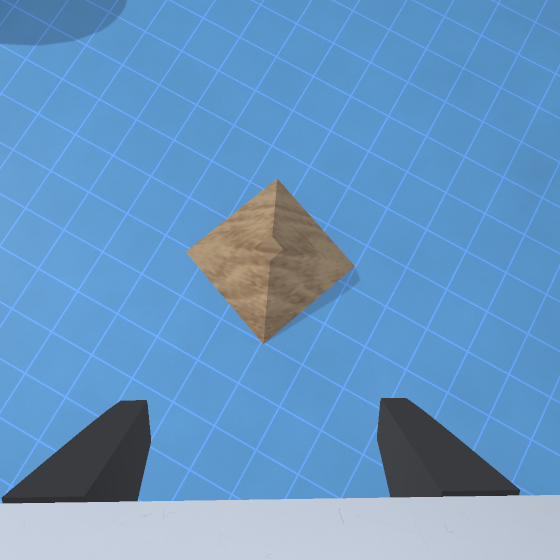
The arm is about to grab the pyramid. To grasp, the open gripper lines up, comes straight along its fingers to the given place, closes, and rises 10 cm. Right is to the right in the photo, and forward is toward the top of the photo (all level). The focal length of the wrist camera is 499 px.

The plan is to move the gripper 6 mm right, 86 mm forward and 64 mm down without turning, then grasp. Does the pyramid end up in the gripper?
No.

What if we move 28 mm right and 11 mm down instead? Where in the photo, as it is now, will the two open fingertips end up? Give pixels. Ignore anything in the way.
(247, 417) and (458, 415)

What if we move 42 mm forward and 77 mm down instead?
(192, 305) and (337, 305)
